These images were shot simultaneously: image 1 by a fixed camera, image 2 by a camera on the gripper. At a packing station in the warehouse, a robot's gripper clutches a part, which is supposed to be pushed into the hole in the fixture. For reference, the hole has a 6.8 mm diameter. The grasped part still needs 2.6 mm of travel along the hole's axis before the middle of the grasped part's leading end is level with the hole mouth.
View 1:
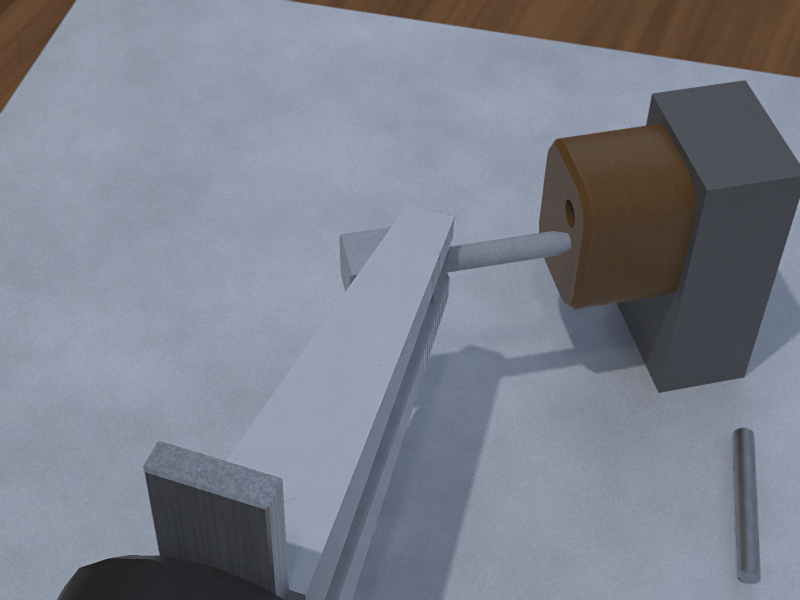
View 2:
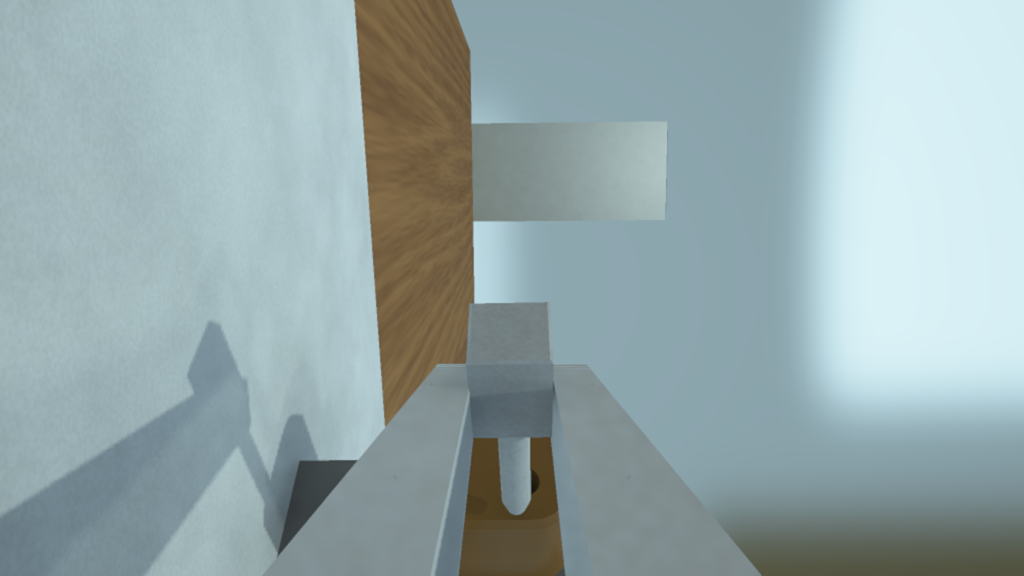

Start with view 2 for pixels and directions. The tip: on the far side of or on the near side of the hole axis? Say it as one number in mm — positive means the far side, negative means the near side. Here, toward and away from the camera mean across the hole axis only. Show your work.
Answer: View 2: tip at (516, 506), hole at (523, 481)
View 1: tip at (568, 241), hole at (570, 213)
Let g be the gap along the axis, d the offset away from view 2's camera, and s the offset to the right in view 2
s ≈ -1.6 mm
In view 2 it looks -4.9 mm out along the axis: 0.51 g + 0.86 d + 0.01 s = -4.9
In view 1 it looks 1.3 mm out along the axis: 0.96 g + 0.21 d - 0.21 s = 1.3
Solving: g = 2.6 mm, d = -7.2 mm
Final answer: -7.2

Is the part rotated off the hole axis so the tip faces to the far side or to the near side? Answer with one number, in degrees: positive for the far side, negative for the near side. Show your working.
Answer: If it were straight, the part would be seen about 29° from end-on
It's seen about 30° from end-on
Its tail end leans 30 - 29 = 1° to the far side, so its tip points to the near side
Final answer: -1

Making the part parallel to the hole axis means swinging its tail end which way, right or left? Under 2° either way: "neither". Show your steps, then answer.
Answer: Tip at (516, 506)
50 mm back along its center line: (510, 340)
If it were straight, that would be at (514, 345)
The difference has a component of 3.9 px left
At about 6.36 px/mm, that's 3.9 / 6.36 = 0.6 mm
Its tail end leans asin(0.6 / 50) = 1° that way, so its tip points right
Final answer: neither

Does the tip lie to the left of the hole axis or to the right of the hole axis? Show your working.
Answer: Tip at (516, 506), hole at (523, 481)
Gap along the axis ≈ 2.6 mm
Pushed straight in, it lands at (516, 512)
Its miss has a component of 7.5 px left
Scale that way ≈ 4.76 px/mm
Offset = 7.5 / 4.76 = 1.6 mm
Final answer: left

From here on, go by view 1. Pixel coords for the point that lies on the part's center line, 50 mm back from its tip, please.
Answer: (355, 273)

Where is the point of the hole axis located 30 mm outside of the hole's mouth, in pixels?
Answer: (445, 233)

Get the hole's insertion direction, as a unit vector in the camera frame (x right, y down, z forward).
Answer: [0.97, -0.16, 0.17]

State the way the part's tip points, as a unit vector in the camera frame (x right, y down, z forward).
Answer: [0.98, -0.15, 0.15]

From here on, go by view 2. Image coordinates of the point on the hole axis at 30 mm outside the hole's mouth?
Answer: (523, 396)

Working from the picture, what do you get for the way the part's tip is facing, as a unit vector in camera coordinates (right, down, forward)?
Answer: [0.02, 0.73, 0.69]

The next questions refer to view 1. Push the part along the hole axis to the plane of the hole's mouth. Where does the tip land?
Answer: (579, 239)
